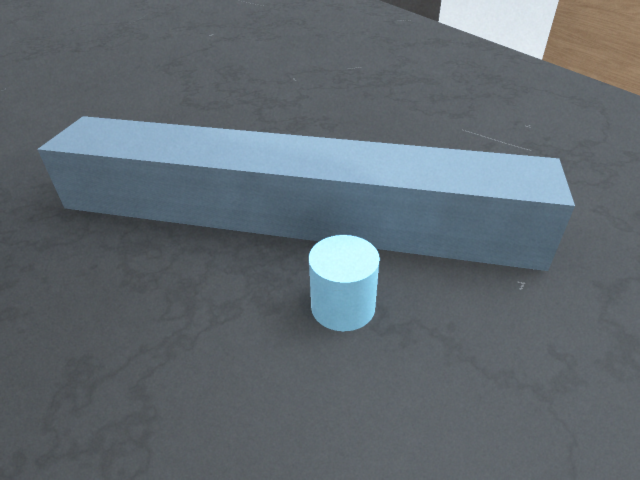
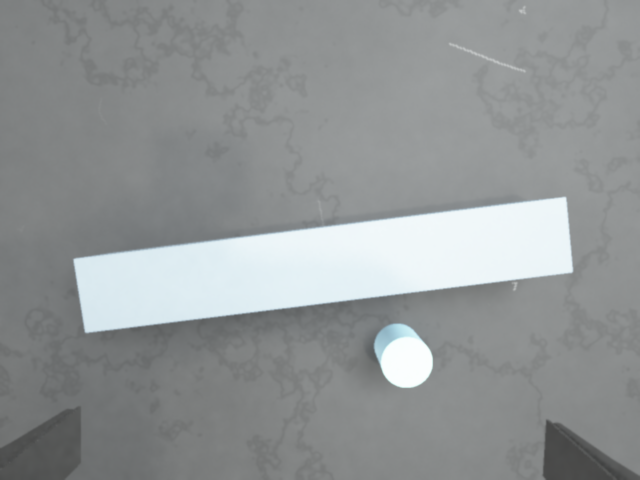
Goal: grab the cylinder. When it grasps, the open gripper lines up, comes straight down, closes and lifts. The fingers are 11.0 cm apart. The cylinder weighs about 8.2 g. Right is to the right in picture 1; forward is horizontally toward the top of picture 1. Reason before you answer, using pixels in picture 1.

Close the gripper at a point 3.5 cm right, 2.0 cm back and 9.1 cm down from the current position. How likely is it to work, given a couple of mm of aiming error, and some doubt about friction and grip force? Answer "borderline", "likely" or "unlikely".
Open fingertips: [206, 236] and [516, 315]
Their height above the table: 1.3 cm
Way in: clear.
The fingers overlap it by 1.0 cm from their tips.
Width at the pads: 2.2 cm
Once gripped, the pads press on it head-on.
Weight: about 8.2 g
Center of mass: [343, 282], 0.4 cm horizontally from the middle of where it's gripped
The pads can hold that.
Answer: likely
